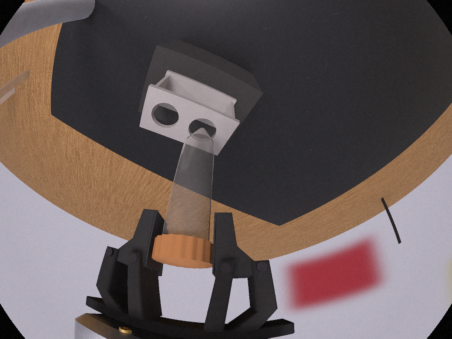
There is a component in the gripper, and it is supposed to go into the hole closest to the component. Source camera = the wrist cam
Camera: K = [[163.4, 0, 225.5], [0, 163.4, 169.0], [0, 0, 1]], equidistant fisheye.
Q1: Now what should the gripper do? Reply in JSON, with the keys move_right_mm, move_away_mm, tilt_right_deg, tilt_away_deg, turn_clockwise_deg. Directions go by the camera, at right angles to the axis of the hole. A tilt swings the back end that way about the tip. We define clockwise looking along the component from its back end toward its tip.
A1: {"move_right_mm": 0.1, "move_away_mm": -0.1, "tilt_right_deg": 0, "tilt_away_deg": 0, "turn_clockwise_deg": 0}

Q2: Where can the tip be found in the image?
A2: x=202, y=130

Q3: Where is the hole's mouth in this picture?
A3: x=202, y=130

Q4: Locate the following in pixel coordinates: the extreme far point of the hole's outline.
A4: x=200, y=141

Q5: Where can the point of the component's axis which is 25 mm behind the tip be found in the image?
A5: x=198, y=148

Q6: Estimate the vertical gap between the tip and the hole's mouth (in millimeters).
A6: 0.2

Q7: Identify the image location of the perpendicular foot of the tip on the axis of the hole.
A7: x=202, y=130

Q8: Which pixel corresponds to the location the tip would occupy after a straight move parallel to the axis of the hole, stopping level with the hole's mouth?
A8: x=202, y=130
